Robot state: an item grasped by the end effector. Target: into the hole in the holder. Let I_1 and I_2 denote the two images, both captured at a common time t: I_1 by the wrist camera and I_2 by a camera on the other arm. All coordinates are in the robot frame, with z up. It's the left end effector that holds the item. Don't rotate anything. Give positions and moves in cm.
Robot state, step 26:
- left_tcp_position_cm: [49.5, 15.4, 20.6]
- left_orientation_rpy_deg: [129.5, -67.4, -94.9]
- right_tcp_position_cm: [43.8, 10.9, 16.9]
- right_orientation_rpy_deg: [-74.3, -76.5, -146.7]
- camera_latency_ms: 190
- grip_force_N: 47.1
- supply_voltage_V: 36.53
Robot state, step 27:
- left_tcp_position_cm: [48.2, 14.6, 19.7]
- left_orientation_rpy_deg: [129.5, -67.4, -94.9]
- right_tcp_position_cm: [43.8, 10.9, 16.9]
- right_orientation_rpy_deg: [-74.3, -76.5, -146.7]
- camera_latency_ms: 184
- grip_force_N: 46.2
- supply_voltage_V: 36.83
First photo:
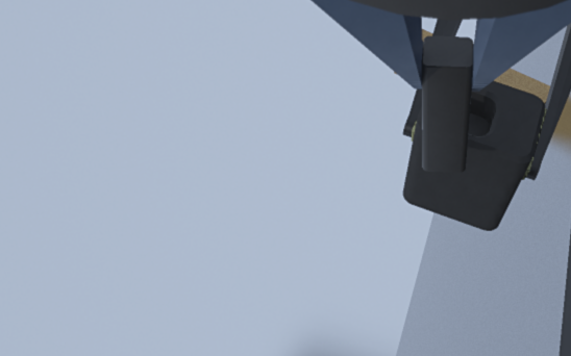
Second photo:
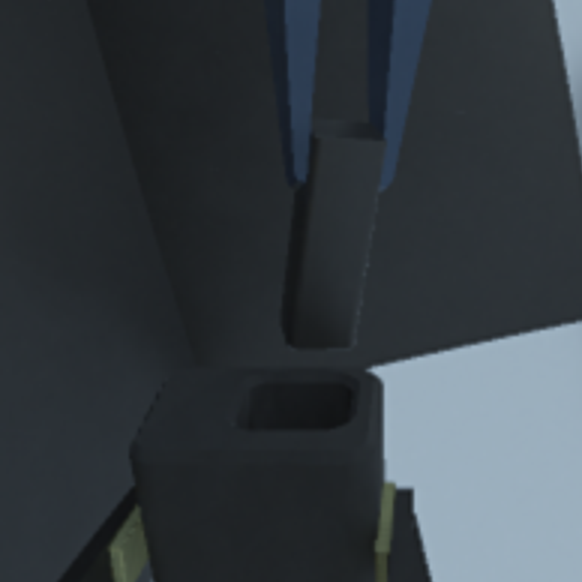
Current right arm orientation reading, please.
[-74.3, -76.5, -146.7]
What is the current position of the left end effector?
[48.2, 14.6, 19.7]
